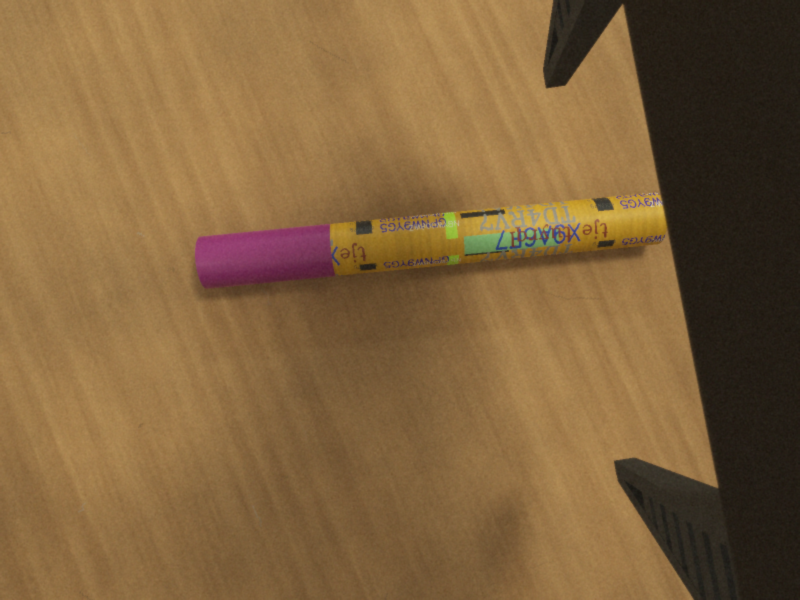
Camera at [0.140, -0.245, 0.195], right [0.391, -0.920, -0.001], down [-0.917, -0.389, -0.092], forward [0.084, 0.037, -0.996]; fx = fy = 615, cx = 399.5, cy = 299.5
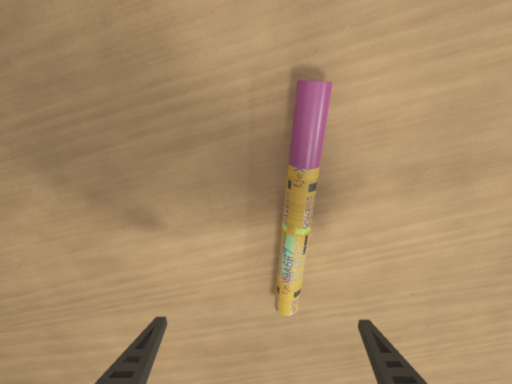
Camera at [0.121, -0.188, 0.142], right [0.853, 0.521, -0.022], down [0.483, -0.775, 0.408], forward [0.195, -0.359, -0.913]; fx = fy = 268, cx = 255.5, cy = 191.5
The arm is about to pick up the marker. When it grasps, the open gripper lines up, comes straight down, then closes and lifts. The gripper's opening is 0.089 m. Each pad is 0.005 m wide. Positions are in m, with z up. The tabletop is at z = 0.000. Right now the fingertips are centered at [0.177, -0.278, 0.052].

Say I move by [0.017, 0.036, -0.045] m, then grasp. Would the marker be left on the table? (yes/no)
no
